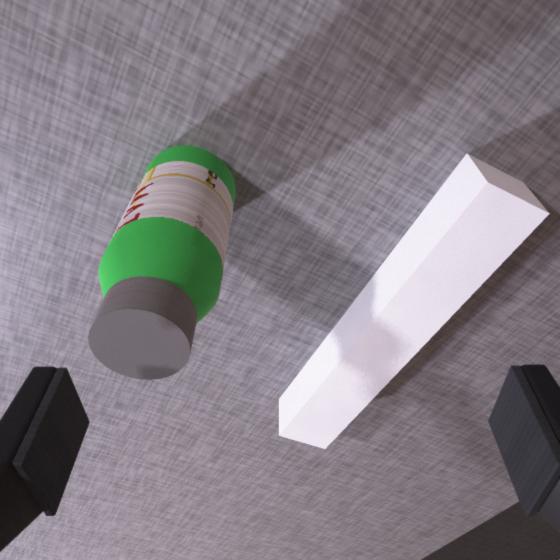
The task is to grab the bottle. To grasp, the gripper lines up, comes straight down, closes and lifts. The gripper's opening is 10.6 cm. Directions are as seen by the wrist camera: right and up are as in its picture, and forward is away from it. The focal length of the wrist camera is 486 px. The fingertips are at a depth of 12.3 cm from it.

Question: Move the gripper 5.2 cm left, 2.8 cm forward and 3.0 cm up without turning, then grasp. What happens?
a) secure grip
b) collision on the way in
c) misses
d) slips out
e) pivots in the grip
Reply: a

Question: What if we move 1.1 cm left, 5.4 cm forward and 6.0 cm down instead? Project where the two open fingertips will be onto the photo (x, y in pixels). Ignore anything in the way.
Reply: (110, 526) and (401, 526)

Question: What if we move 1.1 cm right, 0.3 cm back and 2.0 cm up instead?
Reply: (118, 317) and (548, 315)

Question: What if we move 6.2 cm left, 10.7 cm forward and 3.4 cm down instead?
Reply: (41, 414) and (264, 413)

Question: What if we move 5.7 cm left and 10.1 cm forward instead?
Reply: (45, 343) and (274, 342)

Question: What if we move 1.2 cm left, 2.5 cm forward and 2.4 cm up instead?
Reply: (73, 296) and (420, 294)

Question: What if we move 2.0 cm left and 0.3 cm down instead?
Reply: (2, 407) and (418, 405)

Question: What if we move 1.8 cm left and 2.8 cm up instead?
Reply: (10, 287) and (428, 284)
